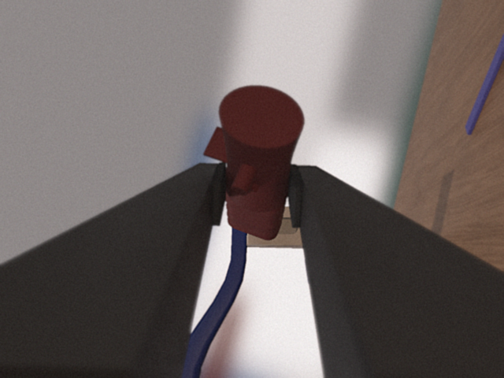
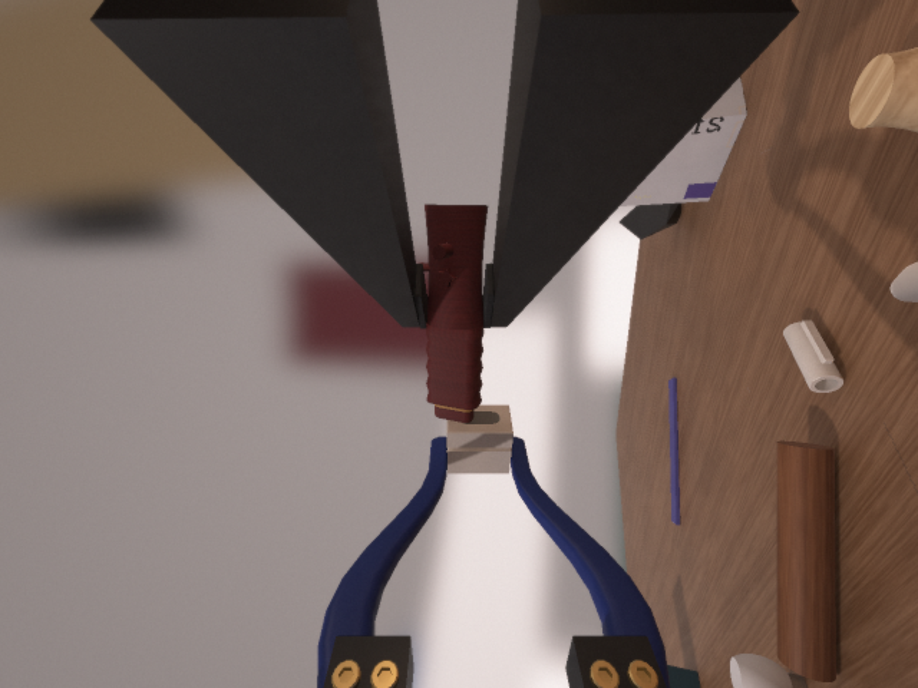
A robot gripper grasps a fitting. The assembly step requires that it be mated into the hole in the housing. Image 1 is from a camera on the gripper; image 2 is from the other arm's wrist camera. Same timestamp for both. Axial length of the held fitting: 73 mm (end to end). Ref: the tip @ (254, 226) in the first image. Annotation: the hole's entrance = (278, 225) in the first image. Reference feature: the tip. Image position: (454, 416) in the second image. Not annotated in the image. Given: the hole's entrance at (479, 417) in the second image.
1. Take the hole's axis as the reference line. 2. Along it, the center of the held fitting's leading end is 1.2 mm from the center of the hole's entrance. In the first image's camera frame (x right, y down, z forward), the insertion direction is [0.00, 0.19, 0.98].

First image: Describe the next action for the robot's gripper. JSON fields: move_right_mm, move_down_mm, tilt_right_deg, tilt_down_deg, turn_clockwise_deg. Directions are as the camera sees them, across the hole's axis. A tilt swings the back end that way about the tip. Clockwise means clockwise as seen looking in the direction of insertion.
{"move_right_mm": 9.2, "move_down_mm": -0.6, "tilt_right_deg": -1, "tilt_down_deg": 15, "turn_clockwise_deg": -20}
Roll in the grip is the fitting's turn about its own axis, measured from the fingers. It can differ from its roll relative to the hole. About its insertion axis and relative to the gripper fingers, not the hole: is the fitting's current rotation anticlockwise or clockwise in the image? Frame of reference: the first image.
clockwise
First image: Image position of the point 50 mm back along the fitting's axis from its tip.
(258, 163)
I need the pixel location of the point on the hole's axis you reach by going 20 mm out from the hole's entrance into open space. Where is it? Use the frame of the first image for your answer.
(281, 219)
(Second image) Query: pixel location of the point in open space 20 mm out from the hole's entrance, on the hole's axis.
(480, 374)
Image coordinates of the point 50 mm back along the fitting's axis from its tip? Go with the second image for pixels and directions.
(455, 279)
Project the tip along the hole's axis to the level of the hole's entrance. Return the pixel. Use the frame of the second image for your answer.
(454, 419)
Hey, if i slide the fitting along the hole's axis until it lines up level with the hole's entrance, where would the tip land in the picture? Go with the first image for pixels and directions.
(253, 227)
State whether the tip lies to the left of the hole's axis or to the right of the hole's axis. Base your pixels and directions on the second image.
Left
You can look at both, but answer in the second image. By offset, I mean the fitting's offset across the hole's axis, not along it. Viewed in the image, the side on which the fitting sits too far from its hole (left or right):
Left
